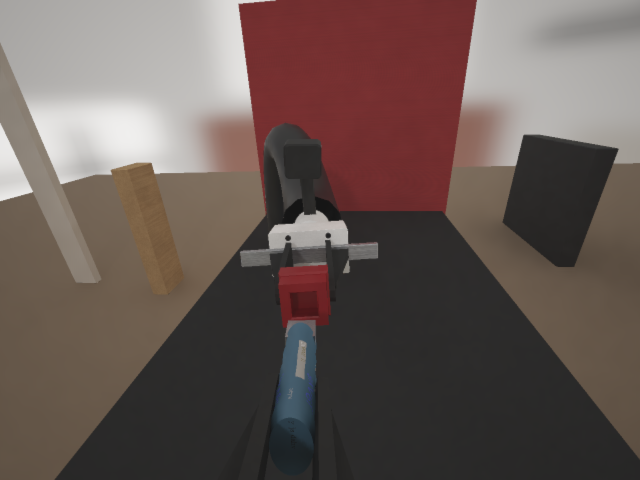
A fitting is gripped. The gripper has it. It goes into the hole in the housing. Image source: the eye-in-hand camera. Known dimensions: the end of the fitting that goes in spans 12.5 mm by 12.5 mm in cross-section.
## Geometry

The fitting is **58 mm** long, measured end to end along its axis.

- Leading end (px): (302, 331)
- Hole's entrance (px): (304, 305)
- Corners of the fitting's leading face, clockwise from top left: (288, 320), (314, 320), (315, 342), (290, 343)
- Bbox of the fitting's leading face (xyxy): [288, 320, 315, 343]
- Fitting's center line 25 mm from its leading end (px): (298, 367)
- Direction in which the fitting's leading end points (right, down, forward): [-0.01, -0.25, 0.97]
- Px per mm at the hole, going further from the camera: 1.7
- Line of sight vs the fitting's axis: 32°
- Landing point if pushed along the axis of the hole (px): (304, 310)
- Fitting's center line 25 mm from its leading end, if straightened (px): (298, 367)

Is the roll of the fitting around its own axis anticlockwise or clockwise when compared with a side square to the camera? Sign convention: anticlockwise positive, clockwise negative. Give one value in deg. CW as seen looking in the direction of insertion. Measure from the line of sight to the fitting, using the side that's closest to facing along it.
7

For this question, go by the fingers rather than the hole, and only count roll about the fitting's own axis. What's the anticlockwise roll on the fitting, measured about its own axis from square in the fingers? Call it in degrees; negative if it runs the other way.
7

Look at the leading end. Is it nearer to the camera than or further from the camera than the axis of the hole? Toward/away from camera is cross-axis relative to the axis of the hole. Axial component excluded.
Further

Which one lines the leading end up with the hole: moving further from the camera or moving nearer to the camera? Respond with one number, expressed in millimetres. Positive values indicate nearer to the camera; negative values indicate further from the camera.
2.8

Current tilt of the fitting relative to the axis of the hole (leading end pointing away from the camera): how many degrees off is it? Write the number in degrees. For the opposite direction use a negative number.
0
